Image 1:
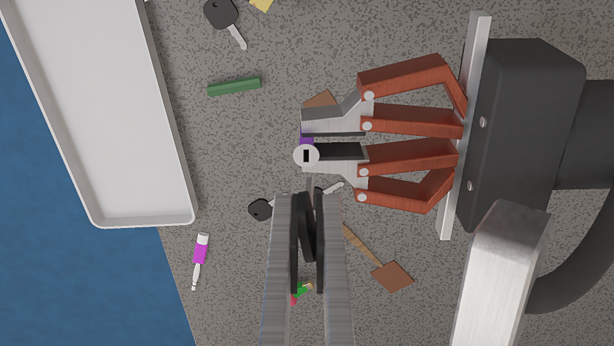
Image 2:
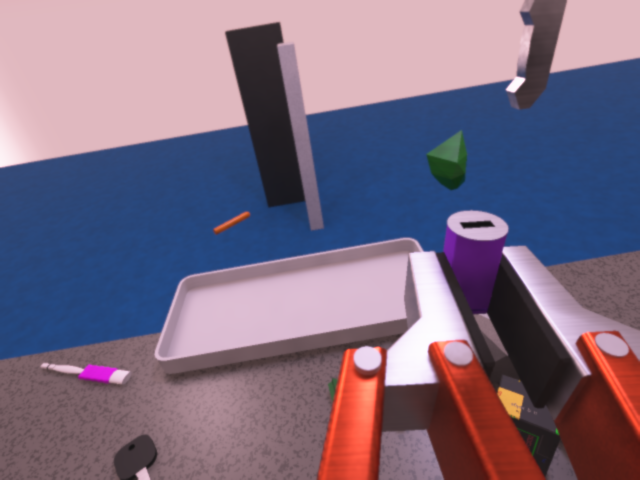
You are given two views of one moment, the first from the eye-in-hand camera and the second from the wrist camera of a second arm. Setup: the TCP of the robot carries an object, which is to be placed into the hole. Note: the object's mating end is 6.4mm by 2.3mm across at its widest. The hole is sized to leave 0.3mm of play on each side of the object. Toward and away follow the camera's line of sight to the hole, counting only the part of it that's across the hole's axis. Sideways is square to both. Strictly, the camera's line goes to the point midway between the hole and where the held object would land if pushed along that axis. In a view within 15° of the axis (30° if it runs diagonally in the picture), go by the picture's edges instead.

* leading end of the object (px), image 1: x=310, y=179
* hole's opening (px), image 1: x=306, y=155
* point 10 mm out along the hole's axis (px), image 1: x=305, y=166
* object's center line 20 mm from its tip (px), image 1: x=308, y=206
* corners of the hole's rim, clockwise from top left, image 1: x=303, y=149, x=309, y=149, x=308, y=162, x=303, y=162
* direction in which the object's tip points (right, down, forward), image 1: [0.05, -0.51, 0.86]
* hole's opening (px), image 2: x=477, y=224
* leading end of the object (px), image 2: x=520, y=107
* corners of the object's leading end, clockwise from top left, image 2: x=511, y=106, x=521, y=105, x=529, y=108, x=519, y=109
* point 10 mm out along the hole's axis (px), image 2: x=485, y=182
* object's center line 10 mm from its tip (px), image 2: x=534, y=43
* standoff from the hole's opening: 25.4 mm
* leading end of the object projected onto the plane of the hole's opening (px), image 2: x=492, y=230
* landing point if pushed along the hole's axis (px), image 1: x=311, y=151

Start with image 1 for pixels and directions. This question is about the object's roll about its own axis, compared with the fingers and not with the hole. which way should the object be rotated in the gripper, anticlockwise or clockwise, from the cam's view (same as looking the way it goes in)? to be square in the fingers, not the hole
clockwise

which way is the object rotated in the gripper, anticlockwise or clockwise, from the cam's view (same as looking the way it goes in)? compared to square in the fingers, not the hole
anticlockwise

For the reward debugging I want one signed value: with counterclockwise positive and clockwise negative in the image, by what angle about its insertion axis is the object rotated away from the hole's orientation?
10°

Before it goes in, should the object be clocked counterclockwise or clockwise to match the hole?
clockwise

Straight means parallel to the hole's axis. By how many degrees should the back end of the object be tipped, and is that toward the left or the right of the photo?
2°, toward the right.

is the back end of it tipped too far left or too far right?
left

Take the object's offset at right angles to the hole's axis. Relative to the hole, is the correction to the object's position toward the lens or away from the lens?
Away from the lens

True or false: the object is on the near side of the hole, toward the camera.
True

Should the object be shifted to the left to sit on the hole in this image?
Yes

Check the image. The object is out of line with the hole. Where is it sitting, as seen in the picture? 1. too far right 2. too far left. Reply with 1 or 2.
1

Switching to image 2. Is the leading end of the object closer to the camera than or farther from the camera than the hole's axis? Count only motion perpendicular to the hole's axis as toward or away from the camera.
closer

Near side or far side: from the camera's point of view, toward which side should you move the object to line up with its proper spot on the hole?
Far side
